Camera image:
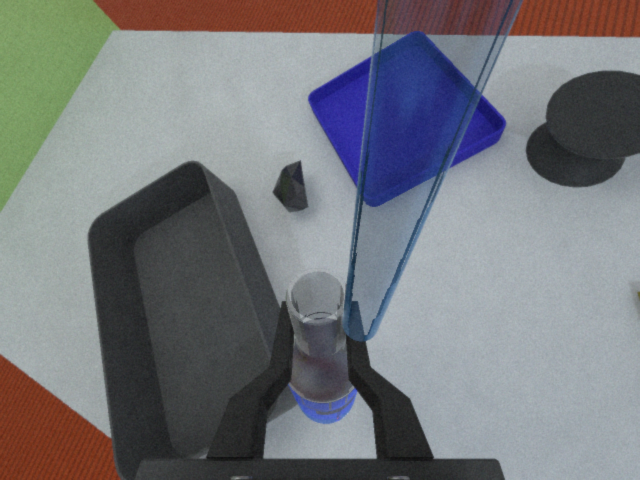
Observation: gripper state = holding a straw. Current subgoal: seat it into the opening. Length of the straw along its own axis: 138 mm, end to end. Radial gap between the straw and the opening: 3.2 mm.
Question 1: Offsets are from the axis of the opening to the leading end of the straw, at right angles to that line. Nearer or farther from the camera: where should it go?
farther

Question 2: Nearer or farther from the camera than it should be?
nearer

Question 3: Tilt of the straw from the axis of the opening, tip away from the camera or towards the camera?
Away

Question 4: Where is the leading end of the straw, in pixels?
(360, 323)

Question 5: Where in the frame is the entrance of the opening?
(317, 294)

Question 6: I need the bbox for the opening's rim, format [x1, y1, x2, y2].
[290, 271, 343, 319]

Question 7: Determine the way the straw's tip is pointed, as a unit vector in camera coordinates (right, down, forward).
[0.03, 0.56, 0.83]

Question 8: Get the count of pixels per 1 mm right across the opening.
3.3

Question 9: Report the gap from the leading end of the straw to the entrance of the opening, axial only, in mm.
4.8

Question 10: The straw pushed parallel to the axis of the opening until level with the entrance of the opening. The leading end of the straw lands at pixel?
(359, 329)

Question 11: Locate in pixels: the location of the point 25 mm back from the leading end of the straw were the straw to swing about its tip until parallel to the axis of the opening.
(369, 273)
